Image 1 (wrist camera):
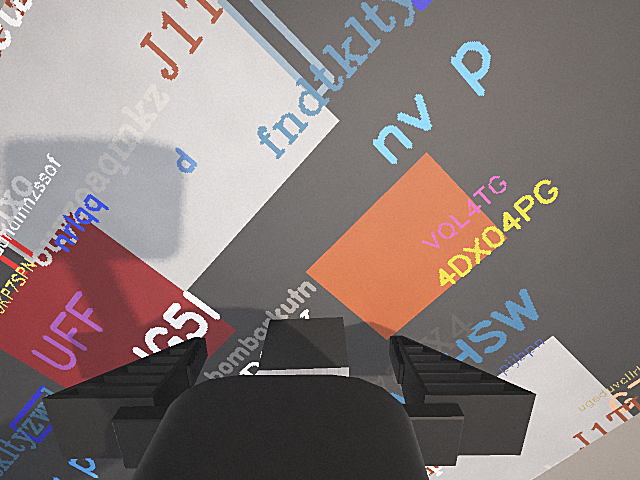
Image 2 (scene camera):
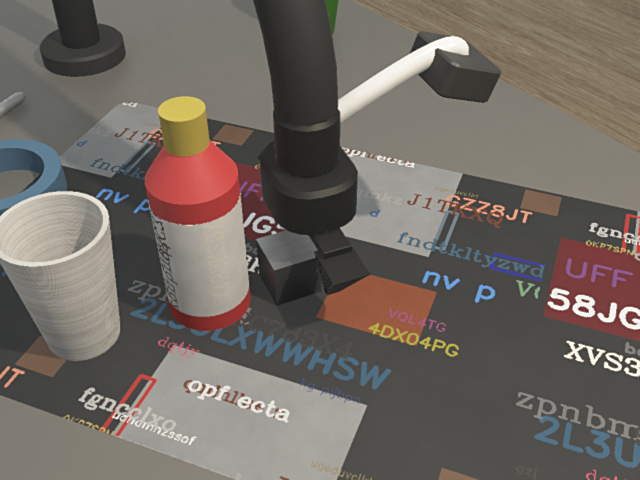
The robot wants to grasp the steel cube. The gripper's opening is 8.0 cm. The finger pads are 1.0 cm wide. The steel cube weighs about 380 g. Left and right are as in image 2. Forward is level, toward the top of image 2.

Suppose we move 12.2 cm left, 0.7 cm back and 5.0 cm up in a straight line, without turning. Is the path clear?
No
